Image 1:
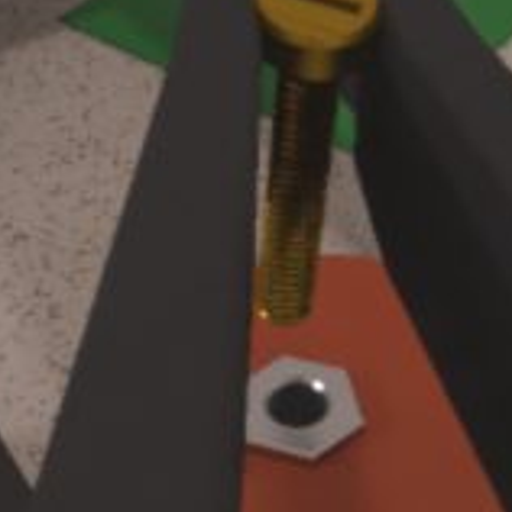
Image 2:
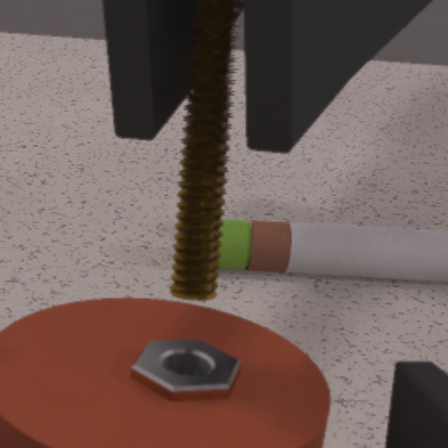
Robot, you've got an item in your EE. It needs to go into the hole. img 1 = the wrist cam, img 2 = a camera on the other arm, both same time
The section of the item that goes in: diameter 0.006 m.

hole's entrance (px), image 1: [297, 402]
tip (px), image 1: [284, 304]
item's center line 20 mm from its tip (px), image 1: [298, 173]
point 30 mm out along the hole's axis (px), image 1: [285, 177]
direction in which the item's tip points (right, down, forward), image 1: [0.00, 0.76, 0.65]
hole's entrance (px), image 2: [186, 362]
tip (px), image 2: [193, 295]
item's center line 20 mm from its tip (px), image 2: [206, 129]
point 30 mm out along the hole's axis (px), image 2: [214, 137]
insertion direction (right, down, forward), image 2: [-0.03, 0.88, 0.48]
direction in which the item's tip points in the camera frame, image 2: [-0.03, 0.95, 0.31]
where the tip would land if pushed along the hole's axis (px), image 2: [183, 373]
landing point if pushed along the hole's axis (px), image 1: [288, 381]
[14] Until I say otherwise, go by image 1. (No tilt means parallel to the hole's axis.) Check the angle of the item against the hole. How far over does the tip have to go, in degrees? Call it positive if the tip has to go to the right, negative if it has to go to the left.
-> +6°
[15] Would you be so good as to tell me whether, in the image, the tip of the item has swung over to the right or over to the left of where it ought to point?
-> It has swung 6° over to the left.
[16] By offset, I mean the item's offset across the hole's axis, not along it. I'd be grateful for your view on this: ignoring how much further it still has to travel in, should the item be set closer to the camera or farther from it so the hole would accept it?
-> closer
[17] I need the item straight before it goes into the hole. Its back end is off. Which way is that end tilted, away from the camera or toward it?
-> Toward the camera.
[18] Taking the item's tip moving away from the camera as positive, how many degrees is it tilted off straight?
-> 9°
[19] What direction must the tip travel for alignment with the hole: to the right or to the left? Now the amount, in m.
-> 0.0008 m right
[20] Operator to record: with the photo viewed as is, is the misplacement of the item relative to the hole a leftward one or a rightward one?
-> Leftward
